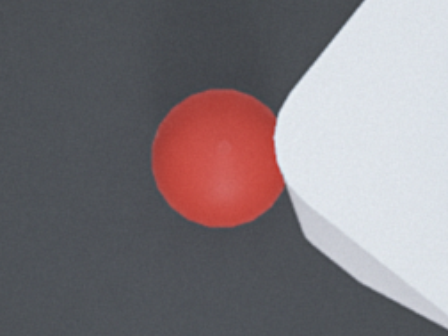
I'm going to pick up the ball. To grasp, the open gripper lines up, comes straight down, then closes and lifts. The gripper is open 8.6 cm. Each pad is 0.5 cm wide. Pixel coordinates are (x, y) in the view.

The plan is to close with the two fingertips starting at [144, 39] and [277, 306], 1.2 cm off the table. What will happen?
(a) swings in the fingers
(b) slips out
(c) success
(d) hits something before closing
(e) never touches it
c
